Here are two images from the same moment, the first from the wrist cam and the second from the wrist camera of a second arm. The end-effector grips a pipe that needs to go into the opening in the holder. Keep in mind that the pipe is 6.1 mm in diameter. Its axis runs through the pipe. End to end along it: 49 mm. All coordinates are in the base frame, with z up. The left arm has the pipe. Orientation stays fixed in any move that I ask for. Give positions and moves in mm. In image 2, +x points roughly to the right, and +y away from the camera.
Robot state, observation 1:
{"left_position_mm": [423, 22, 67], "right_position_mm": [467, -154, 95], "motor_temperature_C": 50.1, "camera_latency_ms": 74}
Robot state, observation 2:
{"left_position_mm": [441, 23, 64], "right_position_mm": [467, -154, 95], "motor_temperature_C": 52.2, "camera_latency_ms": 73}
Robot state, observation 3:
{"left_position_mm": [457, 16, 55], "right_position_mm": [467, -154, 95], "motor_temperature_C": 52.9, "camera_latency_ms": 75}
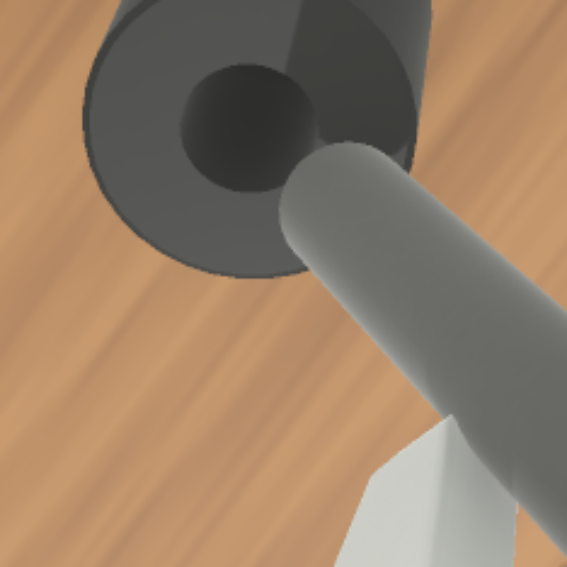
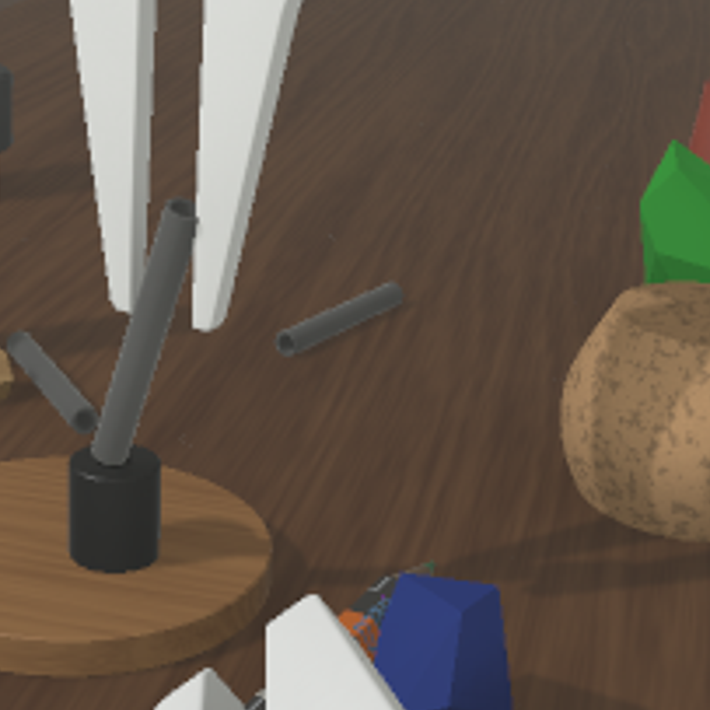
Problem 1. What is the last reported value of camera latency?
75 ms

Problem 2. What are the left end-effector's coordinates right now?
[457, 16, 55]
